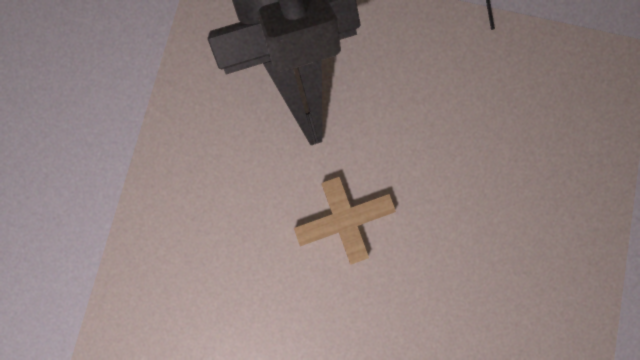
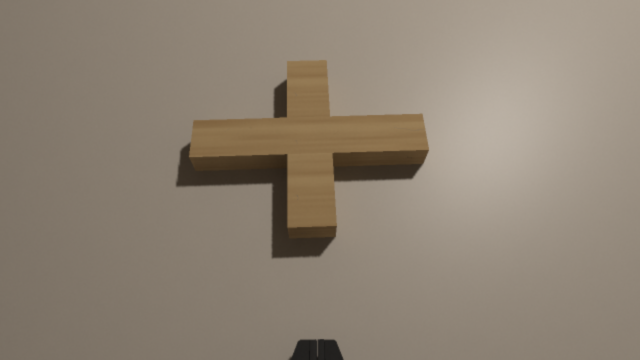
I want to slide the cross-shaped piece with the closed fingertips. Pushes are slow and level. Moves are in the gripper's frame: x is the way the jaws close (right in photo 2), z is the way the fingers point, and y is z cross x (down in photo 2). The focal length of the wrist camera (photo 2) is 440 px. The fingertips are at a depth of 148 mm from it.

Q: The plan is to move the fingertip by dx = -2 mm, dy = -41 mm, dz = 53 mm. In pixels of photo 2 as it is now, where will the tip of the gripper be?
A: (311, 171)

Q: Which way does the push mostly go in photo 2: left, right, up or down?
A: up

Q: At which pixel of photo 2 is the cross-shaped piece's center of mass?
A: (309, 142)

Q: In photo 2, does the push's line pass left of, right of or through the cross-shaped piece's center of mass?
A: Through it

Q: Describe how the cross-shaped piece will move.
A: It slides along with almost no turn.

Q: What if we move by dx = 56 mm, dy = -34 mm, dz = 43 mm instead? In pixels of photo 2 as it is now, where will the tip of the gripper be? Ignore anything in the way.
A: (456, 196)
